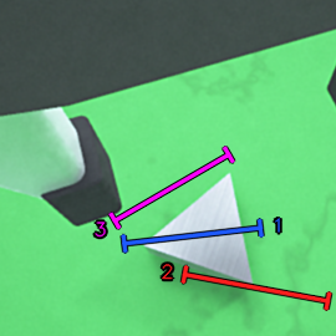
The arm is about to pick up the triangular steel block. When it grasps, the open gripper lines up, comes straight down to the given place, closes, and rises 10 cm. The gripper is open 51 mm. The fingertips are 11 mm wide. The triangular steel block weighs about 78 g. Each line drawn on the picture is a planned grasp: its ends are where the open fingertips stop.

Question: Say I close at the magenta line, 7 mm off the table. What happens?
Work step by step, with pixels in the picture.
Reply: Open fingertips: (114, 220) and (228, 154)
Way in: clear.
Between the pads: nothing. They close 4 mm to the side of it.
Answer: The fingers miss it, and close on air.
